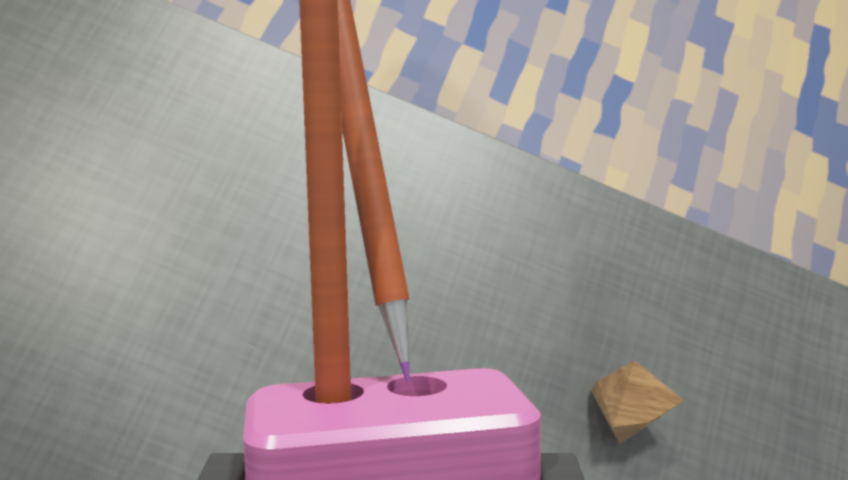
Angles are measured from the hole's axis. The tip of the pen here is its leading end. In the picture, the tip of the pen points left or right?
right
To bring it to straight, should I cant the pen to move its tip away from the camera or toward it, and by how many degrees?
Tip away from the camera, 18°
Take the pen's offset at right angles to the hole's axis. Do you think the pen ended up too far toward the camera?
Yes
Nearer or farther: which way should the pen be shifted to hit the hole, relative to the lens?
Farther
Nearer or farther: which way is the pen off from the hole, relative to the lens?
Nearer
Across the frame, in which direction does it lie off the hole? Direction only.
left
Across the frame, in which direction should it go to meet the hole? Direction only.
right
